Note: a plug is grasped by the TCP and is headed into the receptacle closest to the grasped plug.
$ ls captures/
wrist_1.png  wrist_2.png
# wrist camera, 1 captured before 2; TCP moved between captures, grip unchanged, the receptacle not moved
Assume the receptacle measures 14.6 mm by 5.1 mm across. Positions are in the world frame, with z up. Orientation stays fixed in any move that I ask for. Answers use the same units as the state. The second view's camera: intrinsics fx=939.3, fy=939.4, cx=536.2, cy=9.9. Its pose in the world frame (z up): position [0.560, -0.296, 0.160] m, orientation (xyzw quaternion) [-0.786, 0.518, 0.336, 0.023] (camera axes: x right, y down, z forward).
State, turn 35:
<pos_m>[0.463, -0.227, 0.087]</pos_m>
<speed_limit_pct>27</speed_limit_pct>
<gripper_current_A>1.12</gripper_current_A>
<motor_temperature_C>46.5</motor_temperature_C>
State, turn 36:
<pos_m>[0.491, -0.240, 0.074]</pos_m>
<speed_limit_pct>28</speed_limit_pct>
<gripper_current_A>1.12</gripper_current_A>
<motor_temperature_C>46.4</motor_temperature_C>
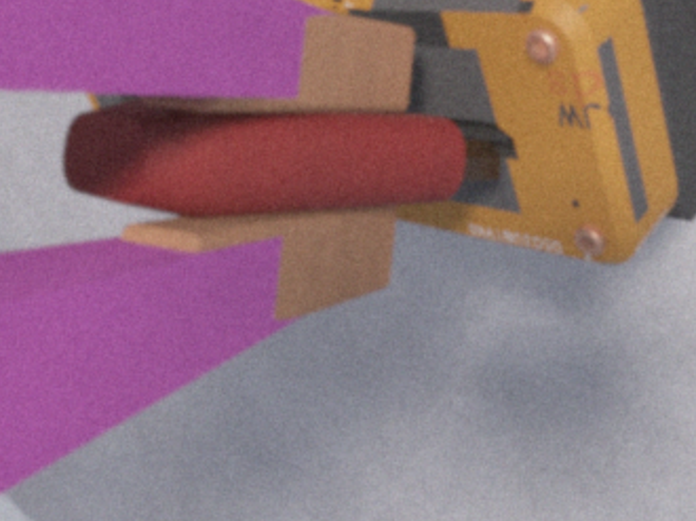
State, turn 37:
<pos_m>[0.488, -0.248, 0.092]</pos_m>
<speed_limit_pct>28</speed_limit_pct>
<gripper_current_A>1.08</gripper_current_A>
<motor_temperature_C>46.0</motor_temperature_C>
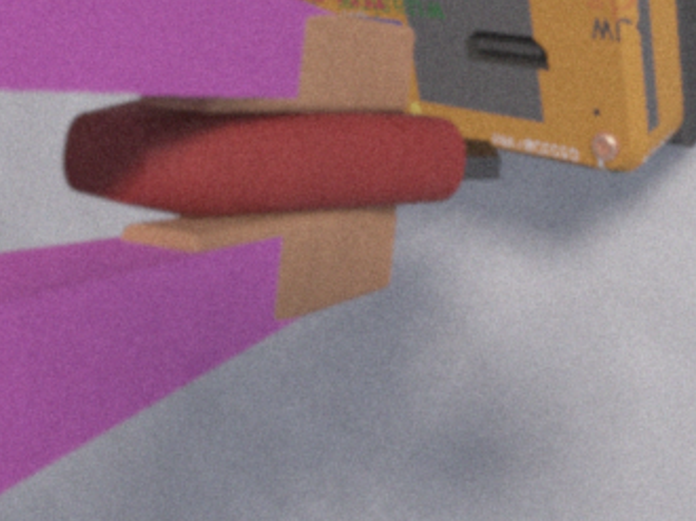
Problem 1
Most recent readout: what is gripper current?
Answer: 1.08 A
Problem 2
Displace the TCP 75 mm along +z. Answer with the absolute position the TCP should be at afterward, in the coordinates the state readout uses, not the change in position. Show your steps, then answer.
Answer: Now at [0.488, -0.248, 0.092]
Move by [0.000, 0.000, 0.075]
x: 0.488 + 0.000 = 0.488
y: -0.248 + 0.000 = -0.248
z: 0.092 + 0.075 = 0.167
Final answer: [0.488, -0.248, 0.167]
